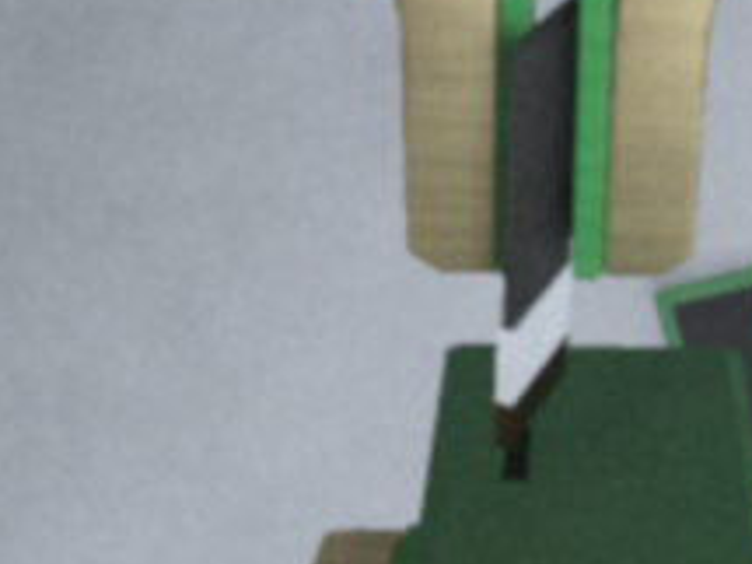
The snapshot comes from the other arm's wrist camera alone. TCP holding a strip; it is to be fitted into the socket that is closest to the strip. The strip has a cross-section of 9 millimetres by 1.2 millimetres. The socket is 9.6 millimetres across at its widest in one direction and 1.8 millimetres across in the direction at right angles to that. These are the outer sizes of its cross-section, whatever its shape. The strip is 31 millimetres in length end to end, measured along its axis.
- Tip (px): (531, 409)
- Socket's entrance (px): (517, 434)
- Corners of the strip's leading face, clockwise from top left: (551, 369), (565, 374), (509, 452), (494, 446)
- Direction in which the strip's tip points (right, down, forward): [-0.07, 0.90, 0.42]
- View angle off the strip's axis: 49°
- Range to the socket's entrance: 10.7 cm
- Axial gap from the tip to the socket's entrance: 3.4 mm
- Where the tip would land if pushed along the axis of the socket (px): (530, 449)
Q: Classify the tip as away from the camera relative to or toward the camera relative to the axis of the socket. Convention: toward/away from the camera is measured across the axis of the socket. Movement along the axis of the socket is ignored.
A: Toward
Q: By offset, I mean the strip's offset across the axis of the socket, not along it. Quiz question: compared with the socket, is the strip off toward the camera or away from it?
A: Toward it
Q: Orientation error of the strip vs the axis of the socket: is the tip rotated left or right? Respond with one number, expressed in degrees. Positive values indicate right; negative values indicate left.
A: -1
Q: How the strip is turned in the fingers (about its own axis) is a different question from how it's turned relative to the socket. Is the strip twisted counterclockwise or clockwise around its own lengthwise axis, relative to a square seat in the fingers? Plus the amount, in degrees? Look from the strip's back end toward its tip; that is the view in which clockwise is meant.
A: Clockwise, 24°
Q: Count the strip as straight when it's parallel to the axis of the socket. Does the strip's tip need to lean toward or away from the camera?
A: It needs to lean toward the camera.
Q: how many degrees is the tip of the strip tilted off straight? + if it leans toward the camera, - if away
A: -4°
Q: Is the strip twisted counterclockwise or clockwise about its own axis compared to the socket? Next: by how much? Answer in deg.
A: Clockwise, 24°
